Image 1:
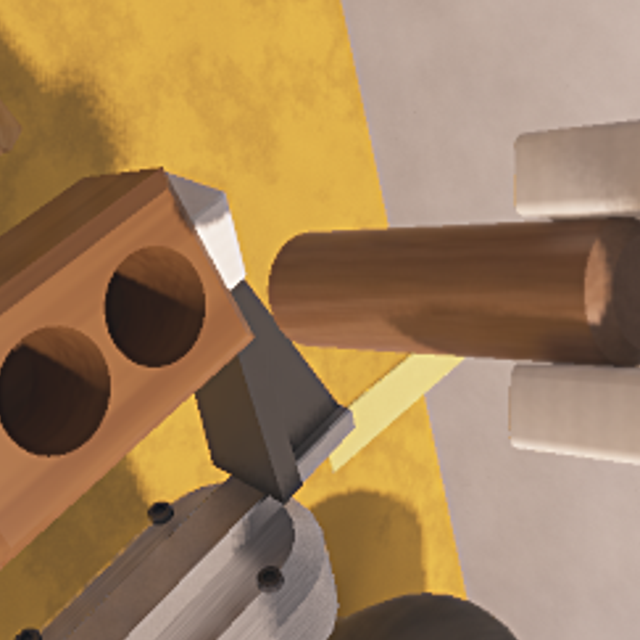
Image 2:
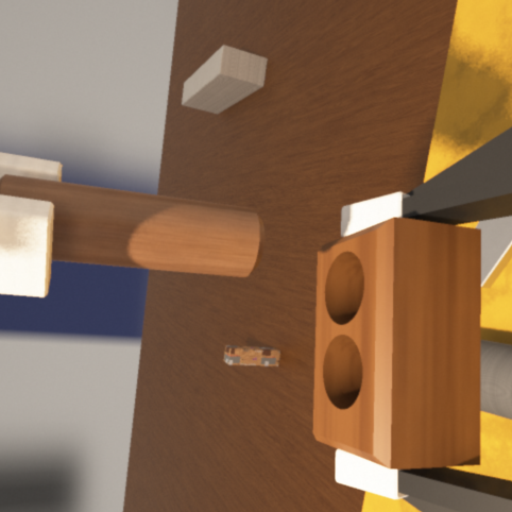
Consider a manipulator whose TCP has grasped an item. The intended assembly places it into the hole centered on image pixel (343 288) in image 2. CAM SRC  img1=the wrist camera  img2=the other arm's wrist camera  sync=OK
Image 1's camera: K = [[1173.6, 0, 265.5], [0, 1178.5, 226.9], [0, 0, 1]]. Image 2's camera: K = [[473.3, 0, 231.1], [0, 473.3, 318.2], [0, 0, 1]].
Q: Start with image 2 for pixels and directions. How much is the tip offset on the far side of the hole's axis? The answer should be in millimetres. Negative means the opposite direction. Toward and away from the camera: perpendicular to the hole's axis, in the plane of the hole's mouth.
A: -0.5
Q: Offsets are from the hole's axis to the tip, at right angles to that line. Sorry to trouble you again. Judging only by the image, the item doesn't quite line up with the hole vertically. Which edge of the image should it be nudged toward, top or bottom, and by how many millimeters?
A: Bottom, 8.1 mm
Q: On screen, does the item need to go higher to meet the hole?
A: No
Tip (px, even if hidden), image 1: (303, 288)
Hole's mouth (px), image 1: (156, 306)
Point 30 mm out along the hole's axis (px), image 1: (289, 310)
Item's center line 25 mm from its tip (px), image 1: (442, 290)
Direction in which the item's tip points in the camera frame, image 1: [-0.63, 0.03, 0.78]
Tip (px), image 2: (254, 243)
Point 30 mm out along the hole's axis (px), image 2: (223, 277)
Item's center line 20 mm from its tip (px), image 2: (165, 233)
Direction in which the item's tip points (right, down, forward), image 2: [0.95, 0.06, 0.31]
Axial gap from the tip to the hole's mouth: 23.7 mm
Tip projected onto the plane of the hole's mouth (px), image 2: (348, 254)
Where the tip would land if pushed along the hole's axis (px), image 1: (199, 288)
